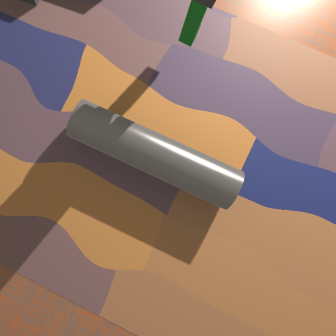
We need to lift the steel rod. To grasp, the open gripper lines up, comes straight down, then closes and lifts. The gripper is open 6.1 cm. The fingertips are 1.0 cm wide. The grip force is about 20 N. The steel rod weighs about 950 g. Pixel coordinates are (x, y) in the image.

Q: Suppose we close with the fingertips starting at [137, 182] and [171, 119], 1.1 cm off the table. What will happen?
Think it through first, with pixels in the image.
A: Way in: clear.
The fingers overlap it by 2.2 cm from their tips.
Width at the pads: 3.3 cm
Once gripped, the pads press on it head-on.
Weight: about 950 g
Center of mass: [152, 153], 0.1 cm horizontally from the middle of where it's gripped
The pads can hold that.
Answer: It's held firmly, and lifts cleanly.
